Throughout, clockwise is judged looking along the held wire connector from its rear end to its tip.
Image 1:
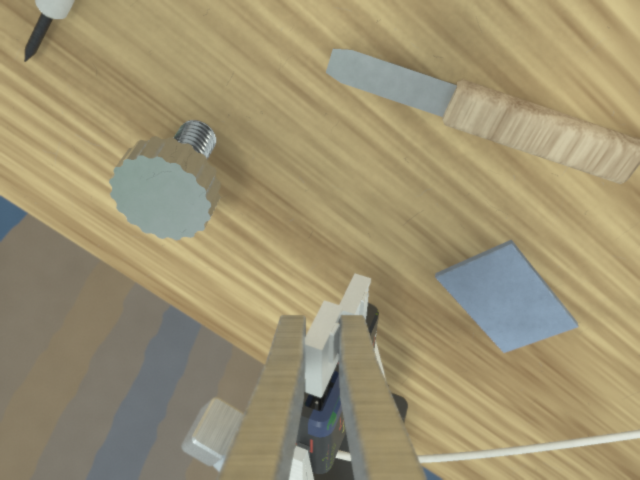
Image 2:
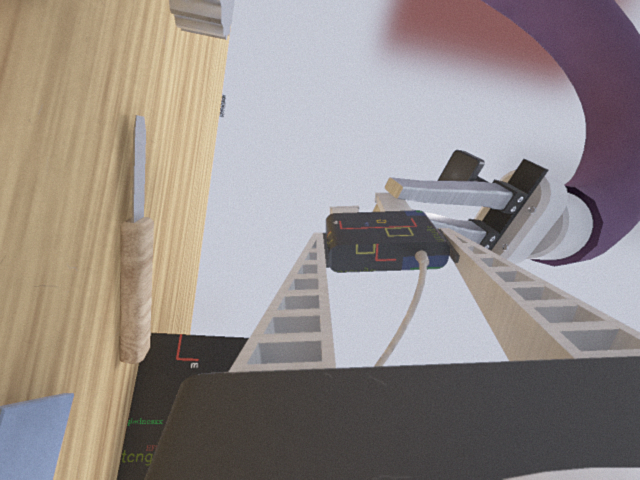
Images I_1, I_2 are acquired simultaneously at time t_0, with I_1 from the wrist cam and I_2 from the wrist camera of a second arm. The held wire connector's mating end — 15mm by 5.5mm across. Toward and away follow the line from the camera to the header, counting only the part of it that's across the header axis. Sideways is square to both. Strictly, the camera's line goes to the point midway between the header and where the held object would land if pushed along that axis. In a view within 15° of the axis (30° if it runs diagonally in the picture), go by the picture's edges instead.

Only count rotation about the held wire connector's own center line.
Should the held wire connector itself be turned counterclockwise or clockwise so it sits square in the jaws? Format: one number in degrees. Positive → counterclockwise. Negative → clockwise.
22
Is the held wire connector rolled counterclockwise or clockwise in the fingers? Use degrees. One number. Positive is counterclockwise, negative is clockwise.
-22
